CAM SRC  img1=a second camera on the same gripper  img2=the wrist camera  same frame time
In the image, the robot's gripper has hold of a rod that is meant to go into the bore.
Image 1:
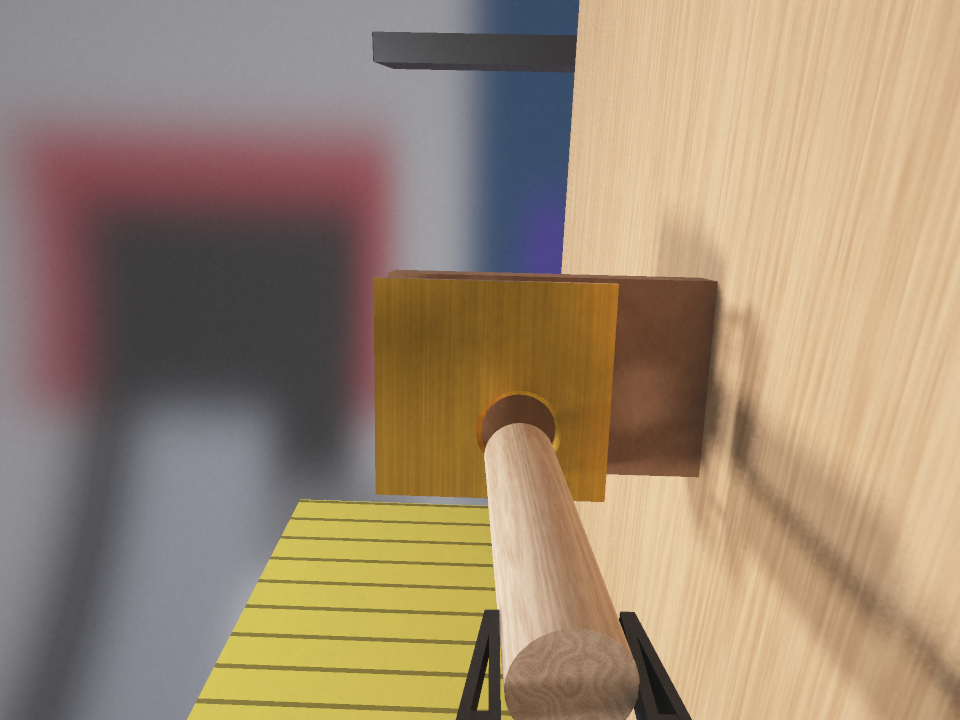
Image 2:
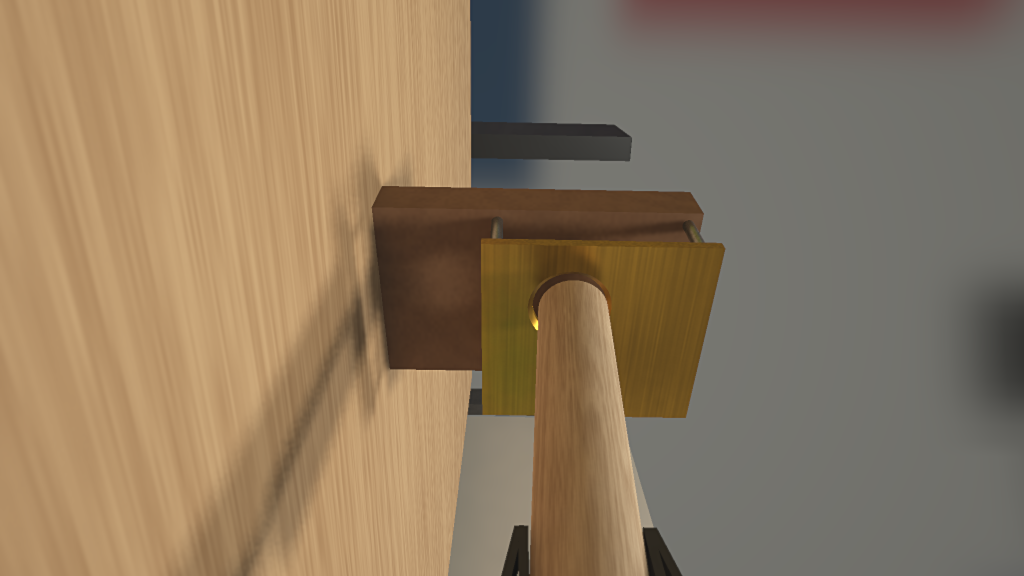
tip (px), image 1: (519, 456)
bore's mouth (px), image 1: (518, 432)
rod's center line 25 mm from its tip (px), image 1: (525, 483)
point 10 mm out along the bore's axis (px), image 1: (519, 440)
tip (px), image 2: (572, 310)
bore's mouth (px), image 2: (569, 307)
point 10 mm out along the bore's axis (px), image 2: (571, 322)
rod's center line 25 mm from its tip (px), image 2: (575, 349)
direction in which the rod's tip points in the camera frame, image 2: [0.06, -0.50, 0.86]
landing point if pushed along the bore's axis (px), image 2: (570, 295)
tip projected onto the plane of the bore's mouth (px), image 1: (518, 446)

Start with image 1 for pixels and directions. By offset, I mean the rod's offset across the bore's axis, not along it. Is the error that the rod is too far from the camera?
Yes

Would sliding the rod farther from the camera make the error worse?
Yes

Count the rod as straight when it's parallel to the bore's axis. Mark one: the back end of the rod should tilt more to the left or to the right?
left

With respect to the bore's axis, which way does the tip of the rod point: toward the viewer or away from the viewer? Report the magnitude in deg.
toward, 2°

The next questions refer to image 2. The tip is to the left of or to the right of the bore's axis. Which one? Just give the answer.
right

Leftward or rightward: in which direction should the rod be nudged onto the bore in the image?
Leftward
